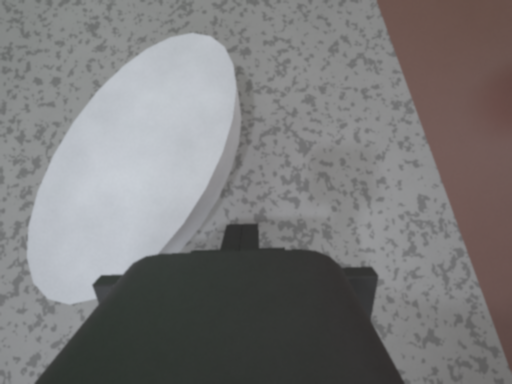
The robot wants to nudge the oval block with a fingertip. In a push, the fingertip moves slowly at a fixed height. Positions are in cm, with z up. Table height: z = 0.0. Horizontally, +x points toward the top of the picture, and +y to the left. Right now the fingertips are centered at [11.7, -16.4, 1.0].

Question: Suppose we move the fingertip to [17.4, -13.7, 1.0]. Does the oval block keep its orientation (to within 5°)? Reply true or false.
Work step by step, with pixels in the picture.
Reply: The push goes from [243, 235] to [200, 143].
In the picture, it goes mostly up.
The center of mass is at [152, 163]. Projected to the push's height, it's at [157, 166].
The push's line passes right of the center of mass.
Pushing up, right of the center of mass, turns it counterclockwise.
Answer: false
